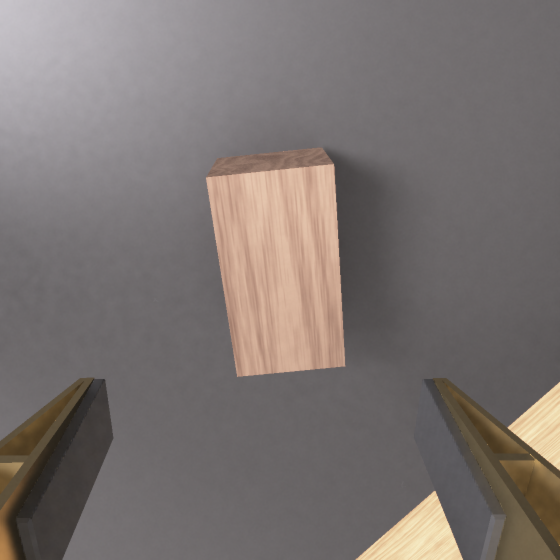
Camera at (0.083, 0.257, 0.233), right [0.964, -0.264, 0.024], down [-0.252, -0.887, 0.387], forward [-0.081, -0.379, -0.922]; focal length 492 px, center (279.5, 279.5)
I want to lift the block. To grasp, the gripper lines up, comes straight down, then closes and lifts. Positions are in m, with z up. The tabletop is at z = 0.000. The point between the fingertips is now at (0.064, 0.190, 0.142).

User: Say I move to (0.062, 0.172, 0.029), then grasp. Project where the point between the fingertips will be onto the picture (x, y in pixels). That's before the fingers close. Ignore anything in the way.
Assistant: (274, 281)

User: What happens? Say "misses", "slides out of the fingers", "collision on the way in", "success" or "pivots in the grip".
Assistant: success
